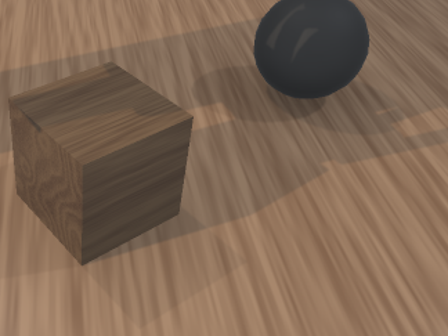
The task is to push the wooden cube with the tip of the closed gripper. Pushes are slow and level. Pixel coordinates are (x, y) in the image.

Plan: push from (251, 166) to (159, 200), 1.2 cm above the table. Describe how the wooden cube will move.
It slides, and turns clockwise by about 15° (seen from above).
